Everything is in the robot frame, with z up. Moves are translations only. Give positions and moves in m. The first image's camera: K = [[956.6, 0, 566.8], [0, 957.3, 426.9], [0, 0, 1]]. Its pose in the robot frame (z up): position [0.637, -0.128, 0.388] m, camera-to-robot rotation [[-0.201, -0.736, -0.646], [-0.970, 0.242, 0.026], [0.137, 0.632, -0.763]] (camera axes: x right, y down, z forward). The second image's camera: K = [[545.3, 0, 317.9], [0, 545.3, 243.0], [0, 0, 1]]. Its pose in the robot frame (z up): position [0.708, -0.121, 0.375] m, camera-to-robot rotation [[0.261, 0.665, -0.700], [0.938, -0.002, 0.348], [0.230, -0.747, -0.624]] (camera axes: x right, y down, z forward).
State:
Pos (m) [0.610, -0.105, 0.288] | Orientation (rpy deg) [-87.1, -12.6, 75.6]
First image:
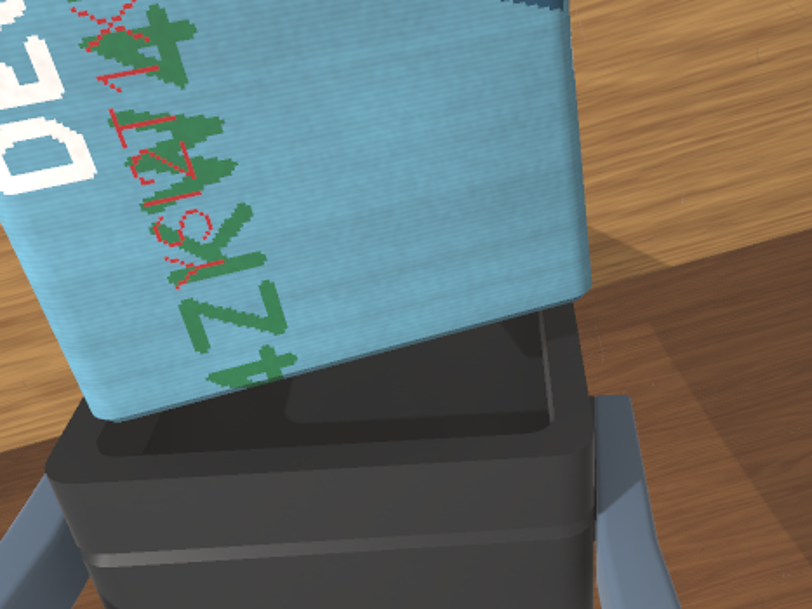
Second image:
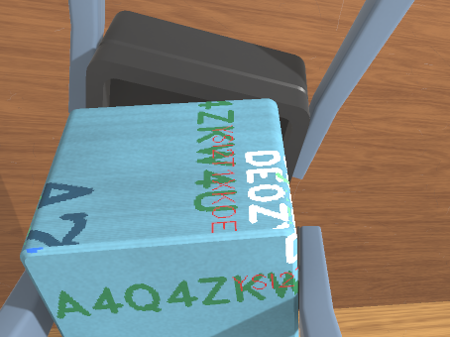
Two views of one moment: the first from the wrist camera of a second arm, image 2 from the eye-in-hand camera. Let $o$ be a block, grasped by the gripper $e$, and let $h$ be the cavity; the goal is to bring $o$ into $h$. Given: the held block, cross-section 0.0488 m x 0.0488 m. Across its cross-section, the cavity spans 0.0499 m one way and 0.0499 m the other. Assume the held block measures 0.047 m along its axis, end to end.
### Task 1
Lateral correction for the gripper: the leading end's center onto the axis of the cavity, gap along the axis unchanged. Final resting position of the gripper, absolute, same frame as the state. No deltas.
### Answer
[0.610, -0.106, 0.281]
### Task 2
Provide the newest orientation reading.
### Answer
[-87.1, -12.6, 75.6]
